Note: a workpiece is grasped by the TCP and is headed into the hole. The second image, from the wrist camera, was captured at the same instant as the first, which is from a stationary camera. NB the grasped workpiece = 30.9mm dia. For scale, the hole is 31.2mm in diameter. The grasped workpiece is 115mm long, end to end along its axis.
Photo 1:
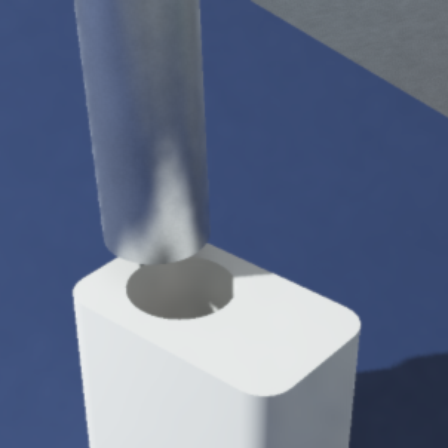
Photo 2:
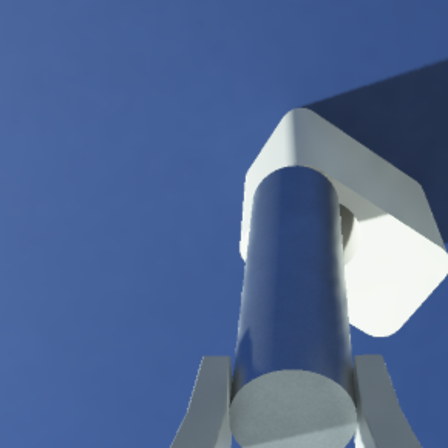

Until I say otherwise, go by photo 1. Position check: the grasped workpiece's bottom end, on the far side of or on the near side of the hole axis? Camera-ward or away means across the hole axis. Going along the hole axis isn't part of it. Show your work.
Photo 1: tip at (157, 233), hole at (181, 286)
Photo 2: tip at (295, 207), hole at (318, 238)
Let g be the gap along the axis, d the offset away from photo 1's camera, and s the offset to the right in photo 1
s ≈ -6.2 mm
In photo 1 it looks 15.6 mm out along the axis: 0.82 g + 0.58 d + 0.01 s = 15.6
In photo 2 it looks -11.6 mm out along the axis: 0.44 g - 0.9 d - 0.05 s = -11.6
Solving: g = 7.2 mm, d = 16.8 mm
Answer: Far side
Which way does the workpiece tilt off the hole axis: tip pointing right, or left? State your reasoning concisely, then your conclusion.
Tip at (157, 233)
50 mm back along its center line: (143, 73)
If it were straight, that would be at (149, 70)
The difference has a component of 6.3 px left
At about 3.86 px/mm, that's 6.3 / 3.86 = 1.6 mm
Its tail end leans asin(1.6 / 50) = 2° that way, so its tip points right
Answer: Right
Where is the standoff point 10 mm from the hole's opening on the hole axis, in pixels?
(180, 257)
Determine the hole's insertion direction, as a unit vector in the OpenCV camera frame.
[-0.01, 0.78, 0.63]
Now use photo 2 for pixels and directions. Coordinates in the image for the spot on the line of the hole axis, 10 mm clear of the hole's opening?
(320, 250)
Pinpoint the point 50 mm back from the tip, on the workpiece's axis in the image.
(294, 280)
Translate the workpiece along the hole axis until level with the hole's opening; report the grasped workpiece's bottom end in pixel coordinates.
(295, 199)
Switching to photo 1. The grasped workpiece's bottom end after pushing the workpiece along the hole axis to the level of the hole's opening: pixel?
(158, 254)
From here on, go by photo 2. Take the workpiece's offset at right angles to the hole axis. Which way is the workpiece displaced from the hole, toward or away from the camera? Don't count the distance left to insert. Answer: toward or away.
toward
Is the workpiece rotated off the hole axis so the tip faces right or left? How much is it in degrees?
Right, 2°
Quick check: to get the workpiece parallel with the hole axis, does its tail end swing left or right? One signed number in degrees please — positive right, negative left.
2
